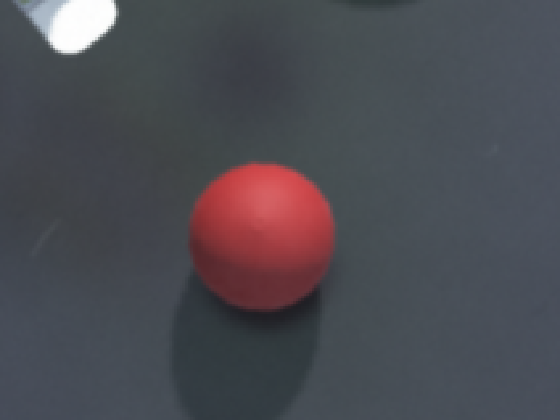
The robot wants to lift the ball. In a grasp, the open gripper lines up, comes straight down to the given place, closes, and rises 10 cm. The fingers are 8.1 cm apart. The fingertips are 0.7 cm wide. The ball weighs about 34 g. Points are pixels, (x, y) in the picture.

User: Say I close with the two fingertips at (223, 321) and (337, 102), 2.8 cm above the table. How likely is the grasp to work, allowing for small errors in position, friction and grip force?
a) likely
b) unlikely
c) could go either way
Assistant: a
